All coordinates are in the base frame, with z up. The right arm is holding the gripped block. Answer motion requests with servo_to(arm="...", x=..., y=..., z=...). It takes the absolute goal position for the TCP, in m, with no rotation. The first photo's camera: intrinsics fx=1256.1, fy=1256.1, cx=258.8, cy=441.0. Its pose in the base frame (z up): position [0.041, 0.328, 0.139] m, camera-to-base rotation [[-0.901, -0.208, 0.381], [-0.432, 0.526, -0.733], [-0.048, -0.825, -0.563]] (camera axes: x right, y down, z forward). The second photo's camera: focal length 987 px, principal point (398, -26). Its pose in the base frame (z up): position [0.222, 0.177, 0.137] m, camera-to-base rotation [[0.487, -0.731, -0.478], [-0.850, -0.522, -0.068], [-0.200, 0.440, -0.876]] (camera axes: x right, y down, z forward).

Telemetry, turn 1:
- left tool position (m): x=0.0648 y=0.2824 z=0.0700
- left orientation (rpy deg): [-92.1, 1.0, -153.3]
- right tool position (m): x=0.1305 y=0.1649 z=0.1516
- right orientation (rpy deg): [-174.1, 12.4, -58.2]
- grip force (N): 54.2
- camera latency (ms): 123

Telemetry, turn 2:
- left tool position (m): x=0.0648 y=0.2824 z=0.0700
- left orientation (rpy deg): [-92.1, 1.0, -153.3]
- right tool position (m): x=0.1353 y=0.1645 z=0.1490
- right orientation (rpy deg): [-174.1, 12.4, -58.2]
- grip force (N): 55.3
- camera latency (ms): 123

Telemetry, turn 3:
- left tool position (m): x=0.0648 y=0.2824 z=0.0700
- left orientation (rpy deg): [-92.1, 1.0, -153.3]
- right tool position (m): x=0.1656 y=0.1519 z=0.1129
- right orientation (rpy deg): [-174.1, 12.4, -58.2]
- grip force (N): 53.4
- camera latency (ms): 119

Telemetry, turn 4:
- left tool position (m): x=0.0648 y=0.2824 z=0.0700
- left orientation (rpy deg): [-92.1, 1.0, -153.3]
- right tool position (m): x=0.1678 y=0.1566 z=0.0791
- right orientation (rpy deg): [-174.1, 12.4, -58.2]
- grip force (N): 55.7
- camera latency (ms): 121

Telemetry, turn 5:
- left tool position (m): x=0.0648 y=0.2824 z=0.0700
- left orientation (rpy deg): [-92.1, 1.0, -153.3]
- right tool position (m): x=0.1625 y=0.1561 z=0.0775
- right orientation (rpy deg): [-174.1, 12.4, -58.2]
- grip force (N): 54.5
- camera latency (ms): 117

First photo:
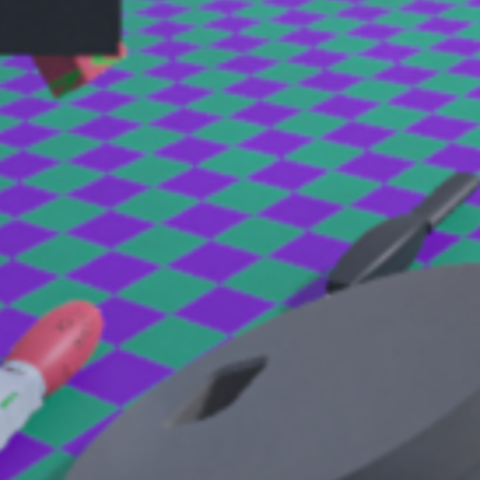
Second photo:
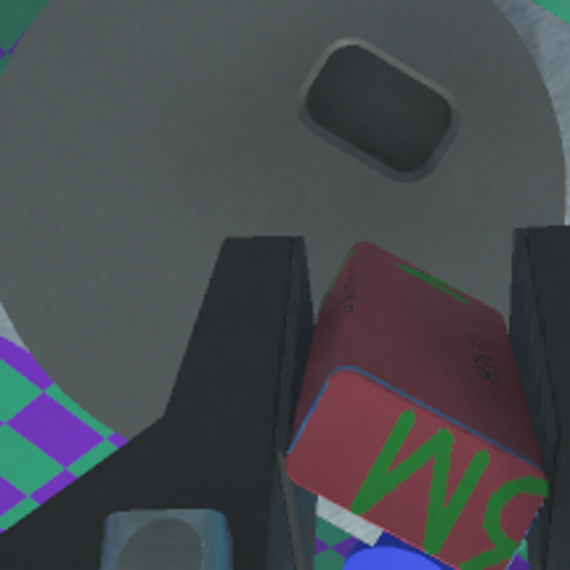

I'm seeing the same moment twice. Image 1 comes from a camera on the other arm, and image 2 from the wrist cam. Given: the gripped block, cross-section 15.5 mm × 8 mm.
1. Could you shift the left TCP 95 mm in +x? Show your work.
Now at x=0.0648 y=0.2824 z=0.0700
Move by x=0.0950 y=0.0000 z=0.0000
x: 0.0648 + 0.0950 = 0.1598
y: 0.2824 + 0.0000 = 0.2824
z: 0.0700 + 0.0000 = 0.0700
Final answer: servo_to(arm="left", x=0.1598, y=0.2824, z=0.0700)
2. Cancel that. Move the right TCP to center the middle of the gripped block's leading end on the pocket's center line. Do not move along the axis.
servo_to(arm="right", x=0.1651, y=0.1610, z=0.0763)
